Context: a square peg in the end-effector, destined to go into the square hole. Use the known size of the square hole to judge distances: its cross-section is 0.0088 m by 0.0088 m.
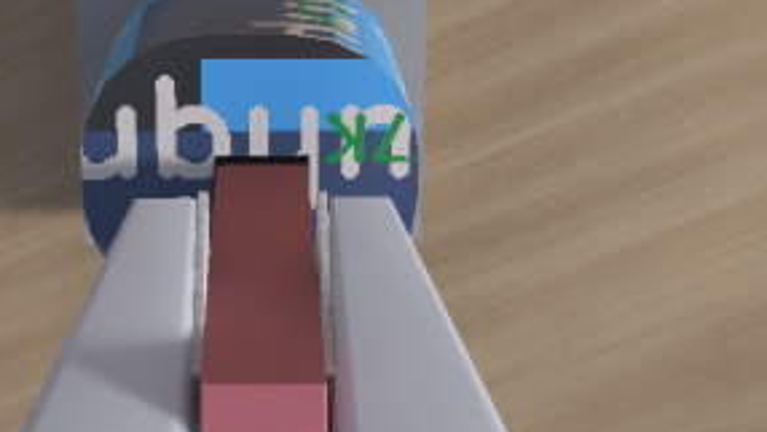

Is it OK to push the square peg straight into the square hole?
Yes. It's lined up and straight, so slide it straight in.
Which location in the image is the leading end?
[262, 207]
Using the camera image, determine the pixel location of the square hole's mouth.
[261, 201]
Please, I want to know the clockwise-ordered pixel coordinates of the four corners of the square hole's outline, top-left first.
[212, 155], [309, 154], [309, 246], [213, 246]
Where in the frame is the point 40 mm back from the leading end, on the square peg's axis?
[263, 402]
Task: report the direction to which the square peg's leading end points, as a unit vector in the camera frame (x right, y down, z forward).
[-0.03, -0.29, 0.96]
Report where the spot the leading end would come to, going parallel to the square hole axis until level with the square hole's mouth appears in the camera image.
[262, 201]
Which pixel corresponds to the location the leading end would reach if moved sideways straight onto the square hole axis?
[261, 207]
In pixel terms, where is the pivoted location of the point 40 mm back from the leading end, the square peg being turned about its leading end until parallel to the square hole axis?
[263, 402]
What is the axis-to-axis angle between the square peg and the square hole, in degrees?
0°
